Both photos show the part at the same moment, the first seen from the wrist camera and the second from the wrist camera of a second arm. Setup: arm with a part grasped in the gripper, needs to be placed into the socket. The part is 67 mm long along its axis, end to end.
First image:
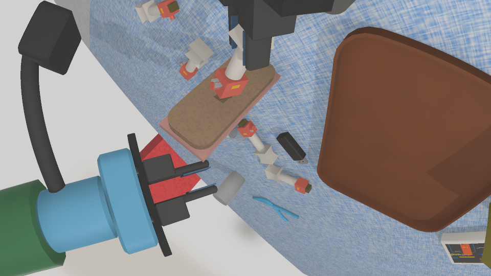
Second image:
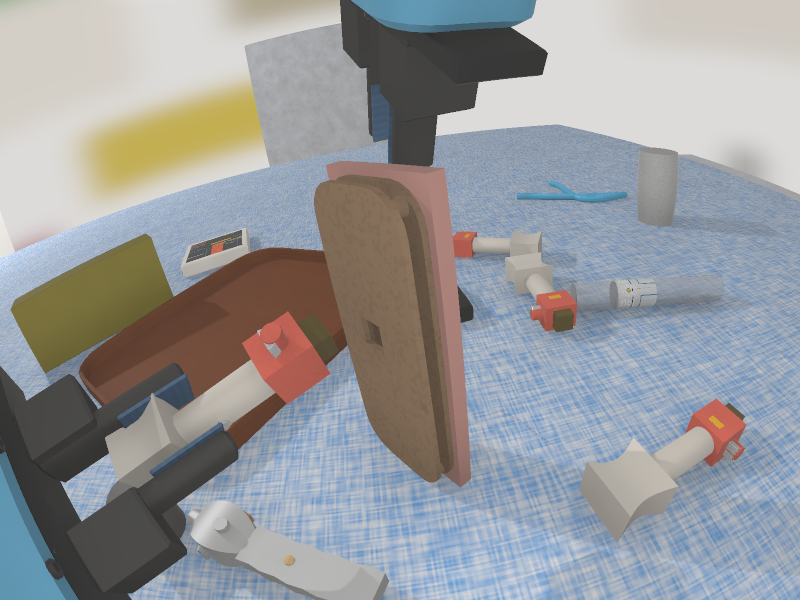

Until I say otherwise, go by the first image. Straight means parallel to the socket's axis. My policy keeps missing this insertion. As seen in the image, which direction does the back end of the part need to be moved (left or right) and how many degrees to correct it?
Left, 13 degrees
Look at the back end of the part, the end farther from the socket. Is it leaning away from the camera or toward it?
Away
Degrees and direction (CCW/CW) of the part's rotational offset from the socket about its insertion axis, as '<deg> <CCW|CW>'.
22 CW
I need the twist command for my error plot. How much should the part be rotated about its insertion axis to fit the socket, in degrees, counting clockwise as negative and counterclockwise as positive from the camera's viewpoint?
22°
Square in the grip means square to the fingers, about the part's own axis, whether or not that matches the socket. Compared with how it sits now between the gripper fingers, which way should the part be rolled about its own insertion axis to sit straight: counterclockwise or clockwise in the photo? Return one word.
clockwise
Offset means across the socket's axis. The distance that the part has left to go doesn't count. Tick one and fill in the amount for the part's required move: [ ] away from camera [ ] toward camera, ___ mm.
Away from camera, 6.6 mm
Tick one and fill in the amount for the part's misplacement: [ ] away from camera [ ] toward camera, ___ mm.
Toward camera, 6.6 mm
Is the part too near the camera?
Yes
